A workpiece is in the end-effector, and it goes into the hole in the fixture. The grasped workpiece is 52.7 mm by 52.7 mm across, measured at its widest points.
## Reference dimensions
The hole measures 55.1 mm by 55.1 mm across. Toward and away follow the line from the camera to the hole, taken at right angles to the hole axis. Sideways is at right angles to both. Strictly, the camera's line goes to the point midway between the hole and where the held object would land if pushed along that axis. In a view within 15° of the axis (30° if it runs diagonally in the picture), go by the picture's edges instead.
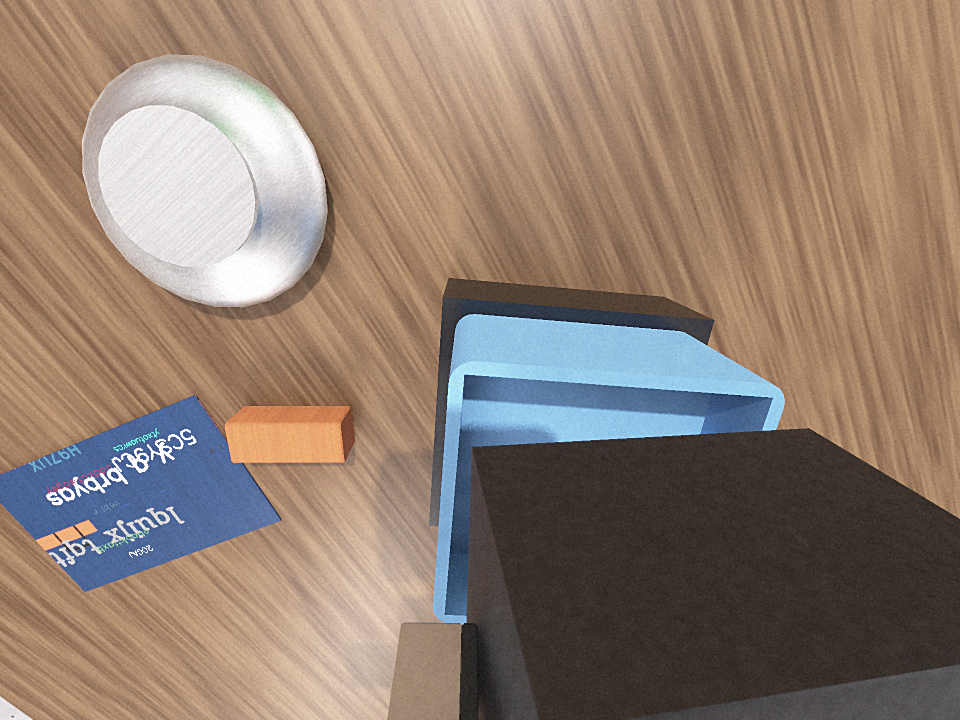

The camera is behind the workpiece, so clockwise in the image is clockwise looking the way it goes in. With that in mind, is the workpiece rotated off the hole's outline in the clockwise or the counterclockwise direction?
It's rotated off in the counterclockwise direction.
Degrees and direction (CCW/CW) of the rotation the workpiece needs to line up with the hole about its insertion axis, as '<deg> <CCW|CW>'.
3 CW
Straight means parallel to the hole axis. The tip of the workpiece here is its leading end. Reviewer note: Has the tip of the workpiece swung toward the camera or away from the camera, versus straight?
The tip has swung 5° toward the camera.
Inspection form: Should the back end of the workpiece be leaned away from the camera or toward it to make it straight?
The back end should be leaned 5° toward the camera.
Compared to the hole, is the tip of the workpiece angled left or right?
Left.
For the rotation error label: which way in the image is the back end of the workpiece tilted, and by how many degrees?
Right, 6°
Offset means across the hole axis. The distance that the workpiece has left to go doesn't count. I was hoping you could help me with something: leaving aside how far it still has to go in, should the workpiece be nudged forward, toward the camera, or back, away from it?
forward
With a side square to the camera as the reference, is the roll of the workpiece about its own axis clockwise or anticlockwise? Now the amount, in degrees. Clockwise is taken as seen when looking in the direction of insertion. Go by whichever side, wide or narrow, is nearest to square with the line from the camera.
30° clockwise
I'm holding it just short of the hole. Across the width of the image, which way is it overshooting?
To the right.
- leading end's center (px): (622, 572)
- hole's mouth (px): (594, 516)
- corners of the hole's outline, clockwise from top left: (464, 374), (773, 397), (694, 625), (444, 614)
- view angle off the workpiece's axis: 53°
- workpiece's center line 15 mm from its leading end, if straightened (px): (658, 658)
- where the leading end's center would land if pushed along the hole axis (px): (600, 519)
